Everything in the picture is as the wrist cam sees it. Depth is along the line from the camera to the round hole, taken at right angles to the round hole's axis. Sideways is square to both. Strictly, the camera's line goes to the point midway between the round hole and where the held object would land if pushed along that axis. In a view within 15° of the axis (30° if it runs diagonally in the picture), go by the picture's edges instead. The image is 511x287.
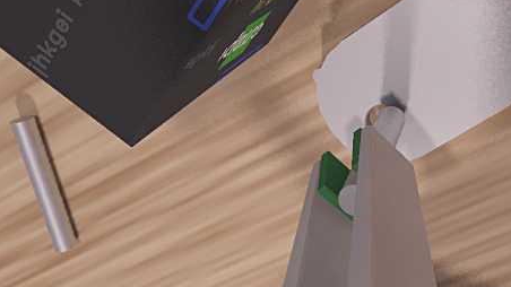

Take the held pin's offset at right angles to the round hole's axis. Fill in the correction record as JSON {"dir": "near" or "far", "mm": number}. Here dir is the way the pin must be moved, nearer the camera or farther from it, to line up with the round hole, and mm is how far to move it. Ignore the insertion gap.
{"dir": "far", "mm": 3.5}
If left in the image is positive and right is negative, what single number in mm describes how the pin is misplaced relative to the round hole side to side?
-1.6 mm
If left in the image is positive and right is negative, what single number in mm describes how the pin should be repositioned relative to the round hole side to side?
+1.6 mm
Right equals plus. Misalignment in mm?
1.6 mm
